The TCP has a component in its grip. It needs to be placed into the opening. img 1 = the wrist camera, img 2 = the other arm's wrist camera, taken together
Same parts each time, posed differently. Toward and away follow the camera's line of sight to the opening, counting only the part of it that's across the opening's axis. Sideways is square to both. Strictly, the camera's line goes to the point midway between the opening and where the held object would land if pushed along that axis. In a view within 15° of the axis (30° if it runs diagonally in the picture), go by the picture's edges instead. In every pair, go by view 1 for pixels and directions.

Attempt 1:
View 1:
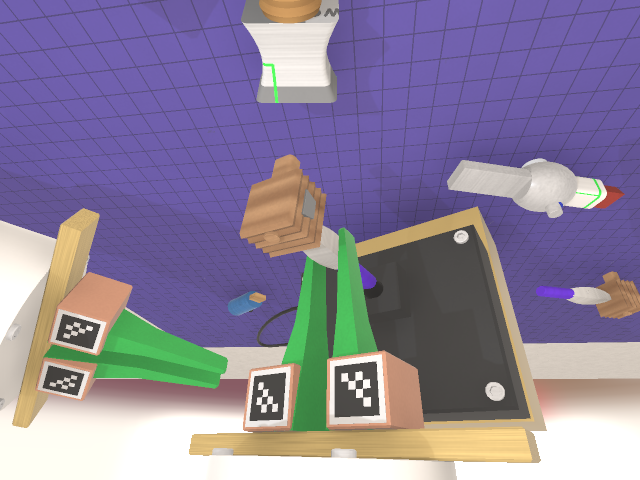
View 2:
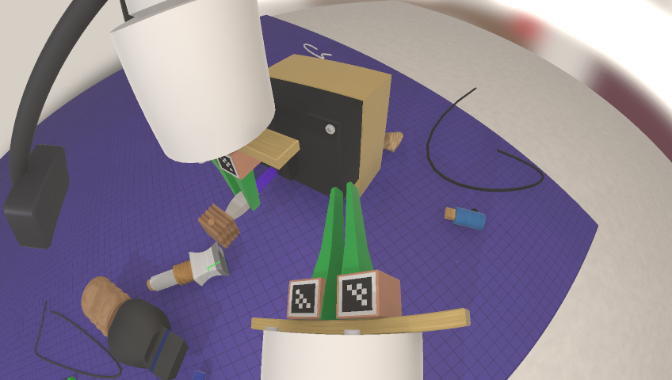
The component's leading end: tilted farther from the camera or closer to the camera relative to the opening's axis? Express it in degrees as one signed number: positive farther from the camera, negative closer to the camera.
0.0

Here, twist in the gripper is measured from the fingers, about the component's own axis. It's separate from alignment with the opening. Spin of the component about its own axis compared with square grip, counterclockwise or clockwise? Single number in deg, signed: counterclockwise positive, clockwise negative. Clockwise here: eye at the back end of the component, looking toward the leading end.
-5.9
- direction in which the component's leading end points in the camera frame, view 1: [0.55, 0.45, 0.70]

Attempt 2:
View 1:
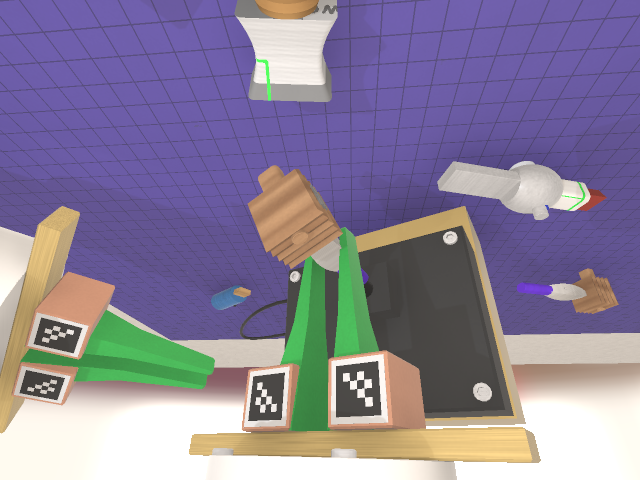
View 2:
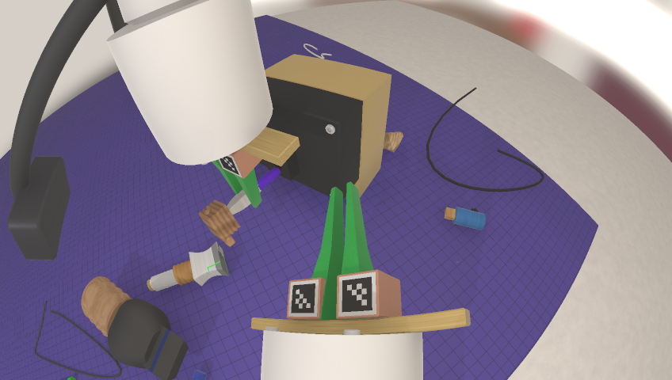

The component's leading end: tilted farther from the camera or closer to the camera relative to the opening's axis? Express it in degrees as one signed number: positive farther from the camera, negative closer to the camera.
4.8

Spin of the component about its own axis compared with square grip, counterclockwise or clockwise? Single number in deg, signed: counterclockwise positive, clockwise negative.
23.5
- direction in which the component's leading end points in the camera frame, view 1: [0.44, 0.41, 0.79]

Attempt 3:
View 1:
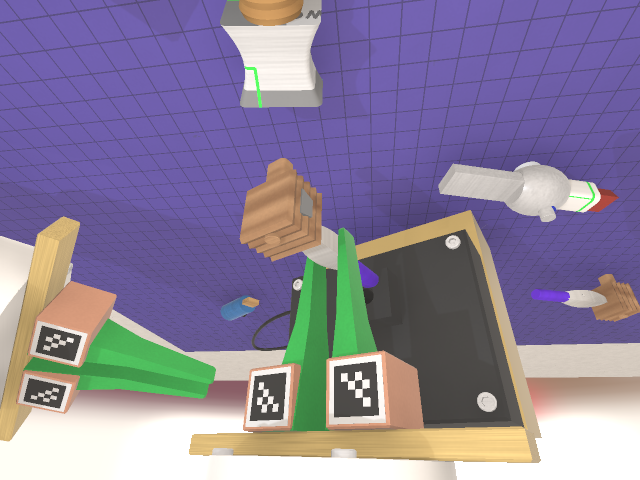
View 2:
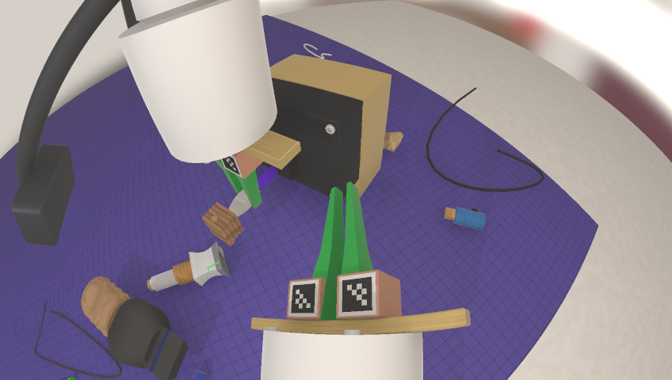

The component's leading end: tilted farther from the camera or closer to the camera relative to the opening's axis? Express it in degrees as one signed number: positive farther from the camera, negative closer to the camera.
-1.0

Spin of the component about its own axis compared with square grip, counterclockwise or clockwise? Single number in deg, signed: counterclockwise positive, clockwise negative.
0.0
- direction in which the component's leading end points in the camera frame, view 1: [0.58, 0.43, 0.69]

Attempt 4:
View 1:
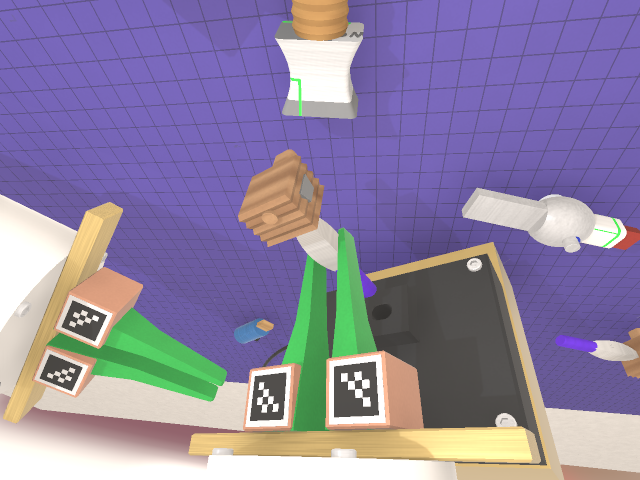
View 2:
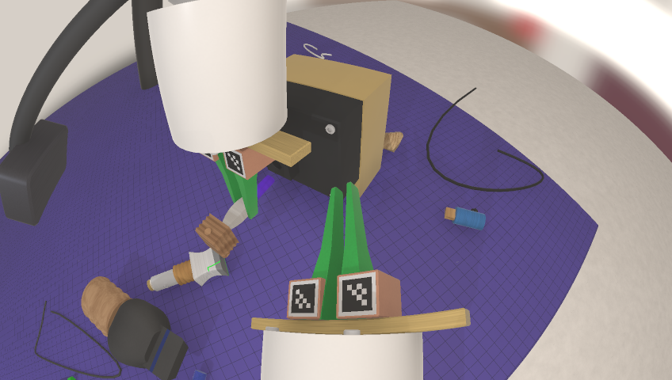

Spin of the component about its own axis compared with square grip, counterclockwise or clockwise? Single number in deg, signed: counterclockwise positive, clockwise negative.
0.0
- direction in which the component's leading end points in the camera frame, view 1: [0.55, 0.58, 0.59]
